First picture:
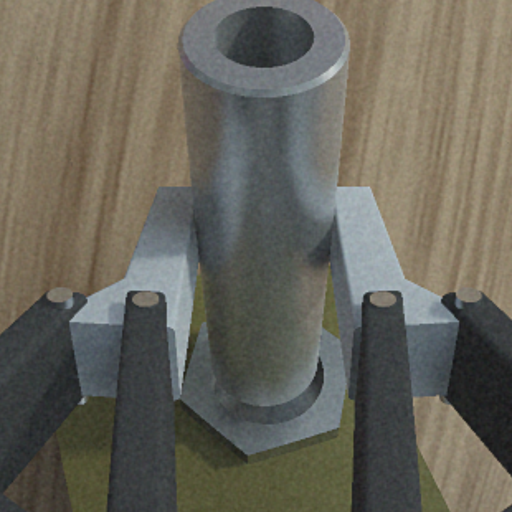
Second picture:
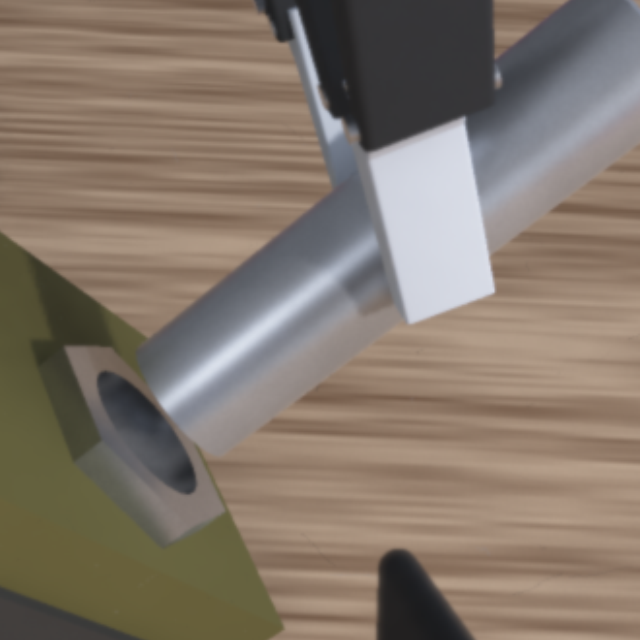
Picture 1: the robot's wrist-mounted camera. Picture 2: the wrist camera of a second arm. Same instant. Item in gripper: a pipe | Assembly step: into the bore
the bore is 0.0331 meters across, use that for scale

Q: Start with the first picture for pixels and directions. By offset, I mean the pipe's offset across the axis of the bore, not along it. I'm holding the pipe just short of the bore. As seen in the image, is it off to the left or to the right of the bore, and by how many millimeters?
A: To the left, 0.9 mm
